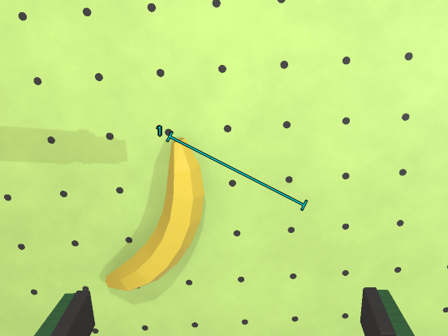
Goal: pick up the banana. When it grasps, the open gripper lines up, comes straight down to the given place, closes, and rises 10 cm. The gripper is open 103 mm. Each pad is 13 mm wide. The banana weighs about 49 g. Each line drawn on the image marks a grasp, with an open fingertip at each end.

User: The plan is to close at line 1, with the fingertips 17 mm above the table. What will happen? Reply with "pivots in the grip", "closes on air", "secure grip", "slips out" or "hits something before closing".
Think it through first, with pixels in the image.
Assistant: Open fingertips: [169, 136] and [304, 205]
Way in: clear.
Between the pads: nothing. They close 6 mm short of it.
Answer: closes on air
